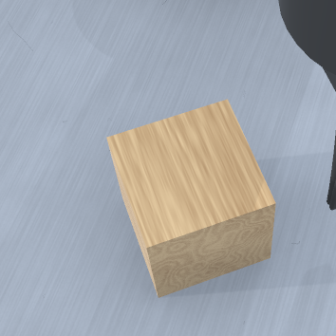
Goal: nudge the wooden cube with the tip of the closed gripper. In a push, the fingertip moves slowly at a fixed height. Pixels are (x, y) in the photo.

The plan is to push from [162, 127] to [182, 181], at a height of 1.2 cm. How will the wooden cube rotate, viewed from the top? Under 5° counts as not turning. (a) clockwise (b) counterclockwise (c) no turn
c
